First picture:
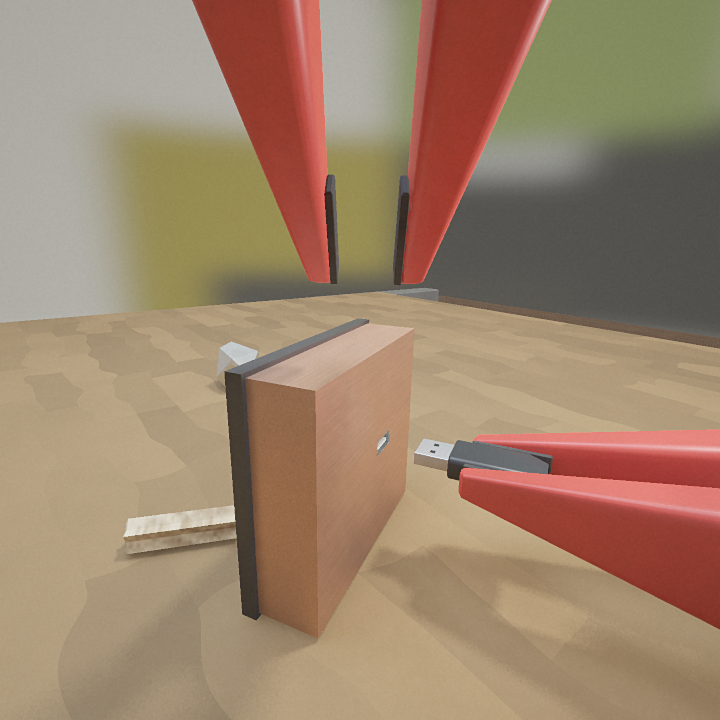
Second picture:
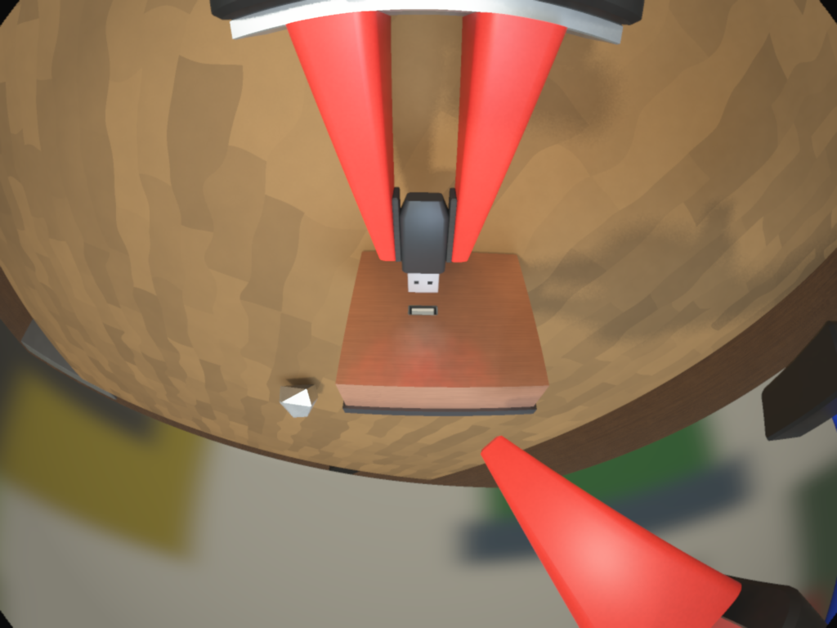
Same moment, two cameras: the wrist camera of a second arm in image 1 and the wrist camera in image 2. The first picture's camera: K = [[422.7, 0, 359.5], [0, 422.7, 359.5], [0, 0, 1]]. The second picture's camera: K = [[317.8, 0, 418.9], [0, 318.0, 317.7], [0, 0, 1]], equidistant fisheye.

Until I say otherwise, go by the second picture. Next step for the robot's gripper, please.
It's lined up and straight, so slide it straight in.
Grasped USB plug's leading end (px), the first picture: x=418, y=450
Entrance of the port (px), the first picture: x=383, y=442
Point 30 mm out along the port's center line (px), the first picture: x=465, y=460
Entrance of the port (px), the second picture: x=422, y=310
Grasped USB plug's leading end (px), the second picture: x=423, y=288
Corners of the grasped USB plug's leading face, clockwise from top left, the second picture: x=408, y=284, x=437, y=284, x=438, y=292, x=408, y=292
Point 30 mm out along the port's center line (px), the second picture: x=423, y=257
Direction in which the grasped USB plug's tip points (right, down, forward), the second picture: [0.00, 0.62, 0.78]
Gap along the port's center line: 13 mm
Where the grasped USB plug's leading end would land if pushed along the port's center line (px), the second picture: x=422, y=309
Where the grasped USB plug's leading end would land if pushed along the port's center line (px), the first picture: x=383, y=443
